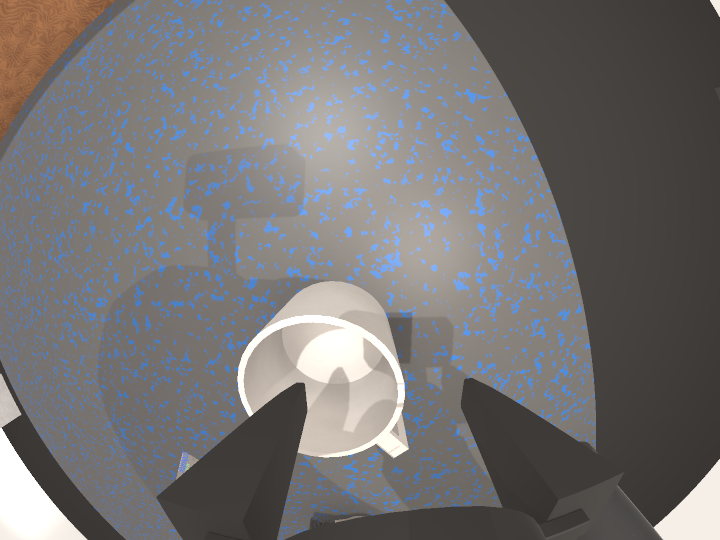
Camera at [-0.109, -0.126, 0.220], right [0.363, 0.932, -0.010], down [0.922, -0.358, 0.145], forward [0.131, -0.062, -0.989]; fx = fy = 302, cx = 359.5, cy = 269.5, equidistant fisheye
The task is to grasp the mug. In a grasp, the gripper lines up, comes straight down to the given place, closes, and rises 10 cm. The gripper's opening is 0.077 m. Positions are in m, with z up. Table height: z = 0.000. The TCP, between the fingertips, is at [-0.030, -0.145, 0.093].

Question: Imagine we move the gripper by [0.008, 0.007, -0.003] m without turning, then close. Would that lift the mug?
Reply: No

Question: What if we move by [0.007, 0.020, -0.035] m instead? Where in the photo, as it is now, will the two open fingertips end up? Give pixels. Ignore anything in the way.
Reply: [352, 364] and [477, 359]

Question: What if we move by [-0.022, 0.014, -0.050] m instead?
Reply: [326, 317] and [450, 315]

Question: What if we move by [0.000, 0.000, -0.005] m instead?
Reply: [308, 390] and [459, 386]

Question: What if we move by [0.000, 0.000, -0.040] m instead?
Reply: [317, 361] and [443, 358]

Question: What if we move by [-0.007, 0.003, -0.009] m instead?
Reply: [308, 374] and [459, 370]

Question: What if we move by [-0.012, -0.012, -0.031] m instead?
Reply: [287, 357] and [421, 356]

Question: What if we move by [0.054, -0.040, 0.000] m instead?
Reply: [286, 481] and [416, 482]

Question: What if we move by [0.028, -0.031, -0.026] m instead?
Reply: [287, 422] and [412, 423]
